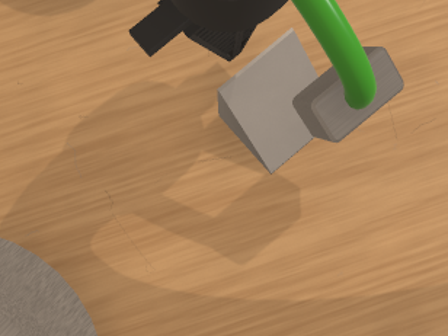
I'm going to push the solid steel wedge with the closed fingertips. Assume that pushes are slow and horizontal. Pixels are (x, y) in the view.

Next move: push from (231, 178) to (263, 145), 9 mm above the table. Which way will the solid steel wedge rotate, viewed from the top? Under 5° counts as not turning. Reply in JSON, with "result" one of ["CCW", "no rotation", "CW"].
{"result": "CCW"}
